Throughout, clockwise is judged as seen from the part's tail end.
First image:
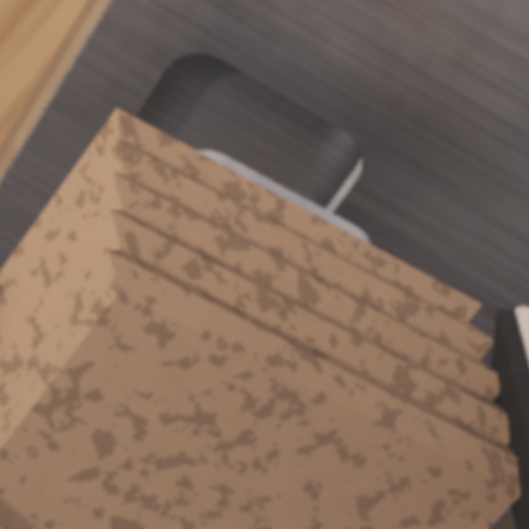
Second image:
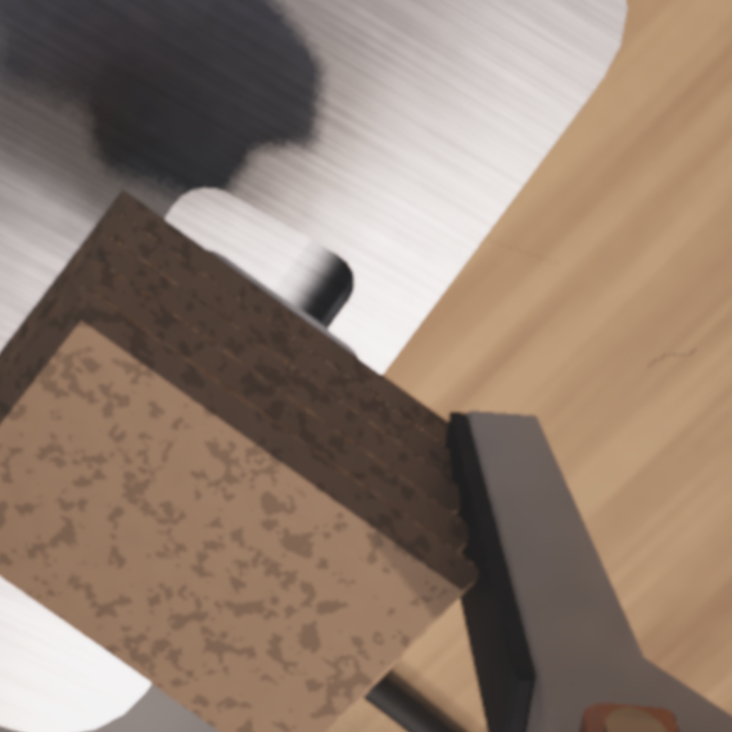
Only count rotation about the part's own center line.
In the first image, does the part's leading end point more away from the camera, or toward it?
Away
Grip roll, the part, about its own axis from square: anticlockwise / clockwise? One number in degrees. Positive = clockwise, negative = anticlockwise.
31.9
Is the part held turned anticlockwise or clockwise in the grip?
Clockwise
